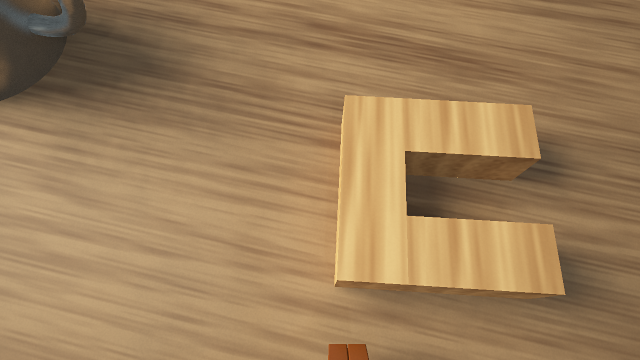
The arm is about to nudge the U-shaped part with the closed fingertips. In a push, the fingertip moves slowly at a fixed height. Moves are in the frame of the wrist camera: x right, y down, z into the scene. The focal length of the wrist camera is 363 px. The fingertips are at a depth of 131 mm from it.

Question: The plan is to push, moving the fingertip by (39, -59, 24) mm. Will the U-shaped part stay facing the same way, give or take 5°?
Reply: Yes.
